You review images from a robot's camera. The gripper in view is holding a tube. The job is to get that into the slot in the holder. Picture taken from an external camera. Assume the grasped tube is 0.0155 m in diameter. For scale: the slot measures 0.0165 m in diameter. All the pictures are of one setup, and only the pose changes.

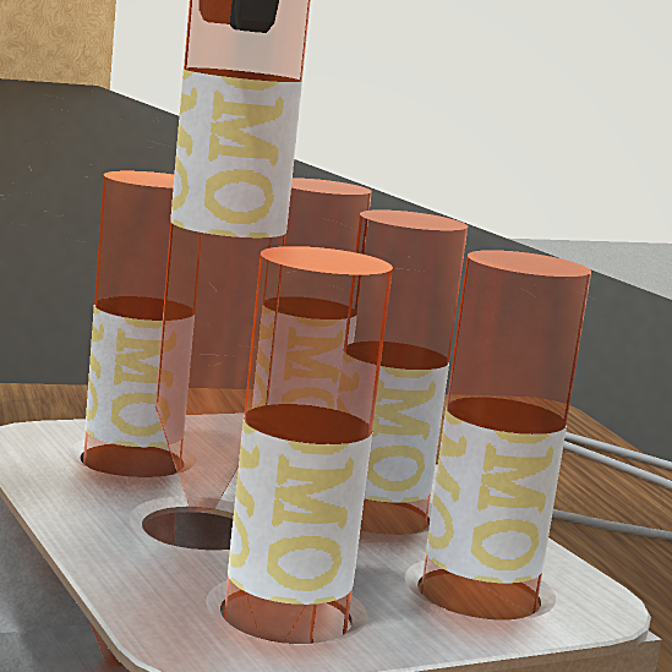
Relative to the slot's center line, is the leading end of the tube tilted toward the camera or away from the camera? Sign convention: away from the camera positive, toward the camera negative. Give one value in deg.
0.0

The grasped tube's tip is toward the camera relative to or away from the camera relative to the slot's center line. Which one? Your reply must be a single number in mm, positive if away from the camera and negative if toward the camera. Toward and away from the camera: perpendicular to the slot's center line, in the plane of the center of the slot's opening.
0.0

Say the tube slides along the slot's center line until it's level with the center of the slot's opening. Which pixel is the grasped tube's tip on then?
[200, 521]

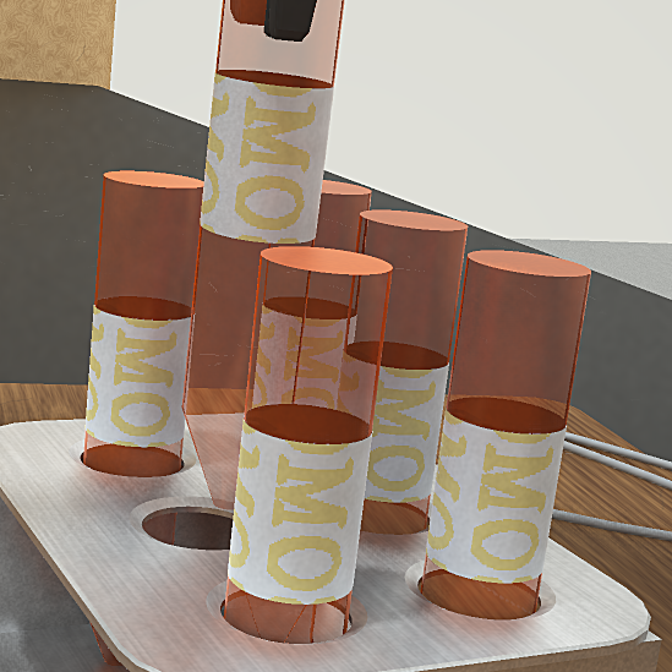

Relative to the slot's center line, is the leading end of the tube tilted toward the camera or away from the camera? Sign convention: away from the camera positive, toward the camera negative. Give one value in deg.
2.4

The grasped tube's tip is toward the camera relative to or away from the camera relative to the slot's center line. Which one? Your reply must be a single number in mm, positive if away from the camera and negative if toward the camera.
1.4

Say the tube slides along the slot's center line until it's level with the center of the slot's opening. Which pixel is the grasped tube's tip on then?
[225, 520]

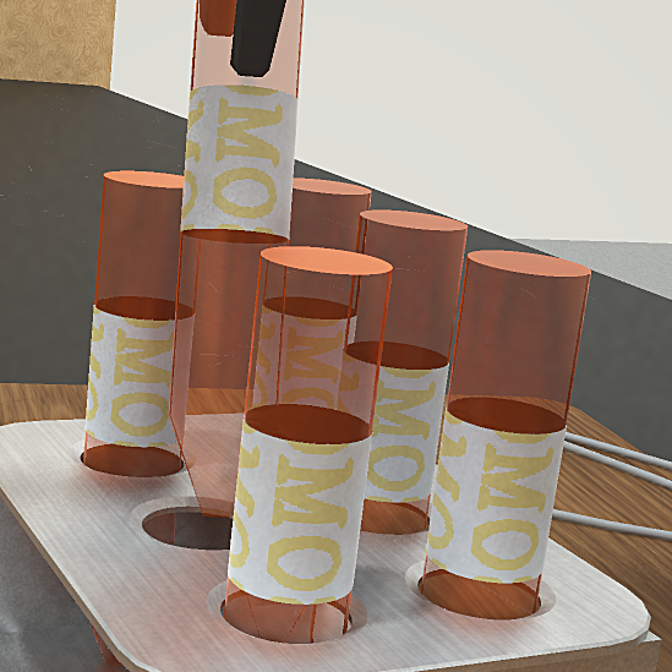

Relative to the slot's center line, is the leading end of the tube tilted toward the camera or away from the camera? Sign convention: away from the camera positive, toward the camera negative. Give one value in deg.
-16.8

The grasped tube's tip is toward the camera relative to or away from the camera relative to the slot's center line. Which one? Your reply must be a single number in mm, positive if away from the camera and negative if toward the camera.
0.9

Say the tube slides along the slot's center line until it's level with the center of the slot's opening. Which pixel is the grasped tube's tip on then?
[215, 521]

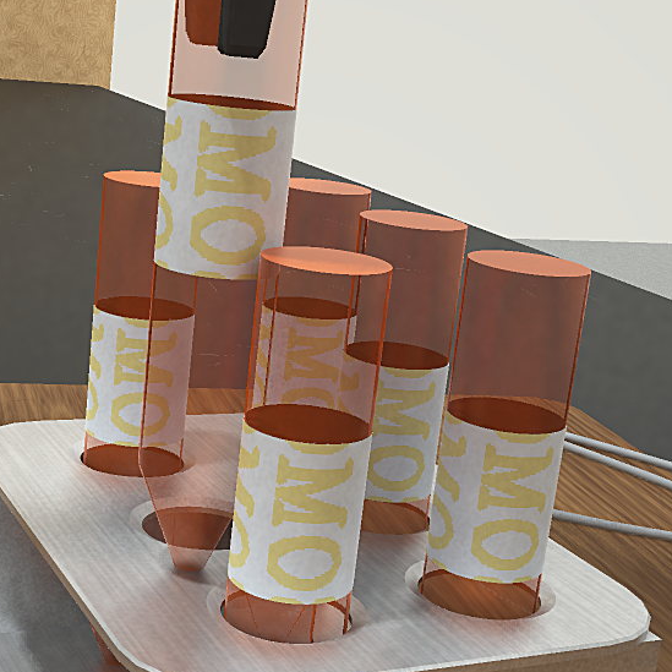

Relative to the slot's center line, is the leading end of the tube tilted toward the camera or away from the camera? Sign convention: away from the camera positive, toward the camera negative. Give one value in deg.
0.0

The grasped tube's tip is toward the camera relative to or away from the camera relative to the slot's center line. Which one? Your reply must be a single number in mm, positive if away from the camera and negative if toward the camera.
-16.1

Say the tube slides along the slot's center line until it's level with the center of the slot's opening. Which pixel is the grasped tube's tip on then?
[188, 566]
